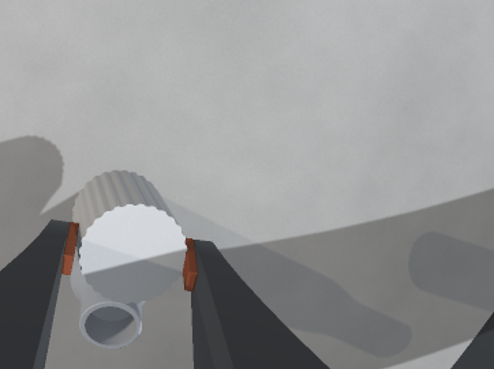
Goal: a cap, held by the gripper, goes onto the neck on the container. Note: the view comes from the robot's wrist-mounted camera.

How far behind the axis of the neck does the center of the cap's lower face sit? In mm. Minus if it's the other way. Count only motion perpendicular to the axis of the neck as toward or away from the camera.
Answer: -43
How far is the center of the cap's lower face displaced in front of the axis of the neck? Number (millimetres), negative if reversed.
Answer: 43
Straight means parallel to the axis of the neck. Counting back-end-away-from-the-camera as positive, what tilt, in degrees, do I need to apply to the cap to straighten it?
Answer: 11 degrees
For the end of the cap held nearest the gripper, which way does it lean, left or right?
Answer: right
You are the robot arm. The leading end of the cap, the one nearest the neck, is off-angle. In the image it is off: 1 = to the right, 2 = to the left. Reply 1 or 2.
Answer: 2
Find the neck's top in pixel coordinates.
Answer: (110, 326)
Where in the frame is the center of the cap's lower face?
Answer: (118, 213)
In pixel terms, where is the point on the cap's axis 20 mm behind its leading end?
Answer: (127, 239)
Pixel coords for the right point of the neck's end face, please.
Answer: (140, 327)
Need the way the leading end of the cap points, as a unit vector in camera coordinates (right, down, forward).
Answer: [-0.15, -0.13, 0.98]
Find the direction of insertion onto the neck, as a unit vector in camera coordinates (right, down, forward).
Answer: [-0.02, -0.30, 0.95]
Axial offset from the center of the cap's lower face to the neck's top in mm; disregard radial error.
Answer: 3 mm
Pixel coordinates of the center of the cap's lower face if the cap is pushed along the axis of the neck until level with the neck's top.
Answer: (118, 208)
